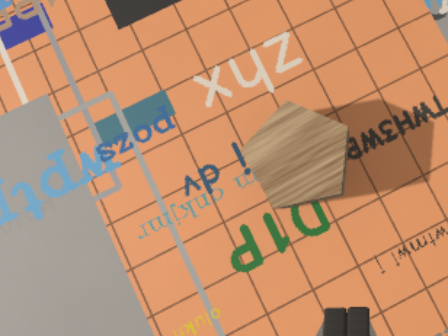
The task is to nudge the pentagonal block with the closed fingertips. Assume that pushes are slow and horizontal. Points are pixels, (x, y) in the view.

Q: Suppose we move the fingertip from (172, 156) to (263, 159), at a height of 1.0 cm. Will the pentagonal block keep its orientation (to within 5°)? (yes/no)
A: yes
